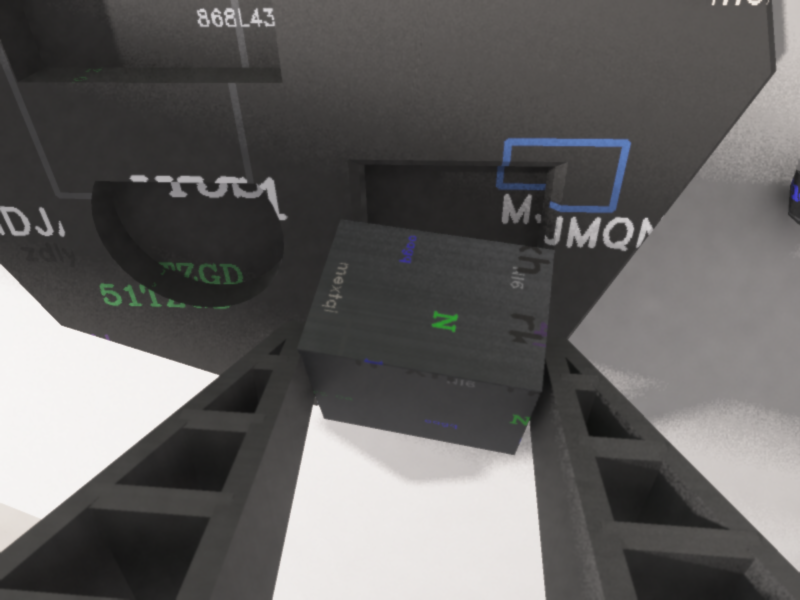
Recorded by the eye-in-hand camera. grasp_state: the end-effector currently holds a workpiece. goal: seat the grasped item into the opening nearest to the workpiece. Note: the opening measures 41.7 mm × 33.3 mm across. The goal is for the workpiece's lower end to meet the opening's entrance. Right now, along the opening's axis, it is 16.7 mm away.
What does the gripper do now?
Swing the workpiece's back end 9° to the right and 20° nearer to the camera, pivoting on its leading end. Roll it 2° anticlockwise, as seen from its back end. Move the workpiece 2.2 mm to the right. Then push it straight in.

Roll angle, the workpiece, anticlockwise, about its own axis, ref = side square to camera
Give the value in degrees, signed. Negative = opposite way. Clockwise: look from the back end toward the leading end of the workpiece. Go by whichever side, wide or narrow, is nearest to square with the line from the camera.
+5

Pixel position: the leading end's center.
x=442, y=281

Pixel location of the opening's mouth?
x=453, y=237

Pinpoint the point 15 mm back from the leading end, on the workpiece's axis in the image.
x=429, y=344

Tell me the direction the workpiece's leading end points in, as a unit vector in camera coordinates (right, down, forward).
[0.20, -0.83, 0.52]

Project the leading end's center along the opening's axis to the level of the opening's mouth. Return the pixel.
x=443, y=238
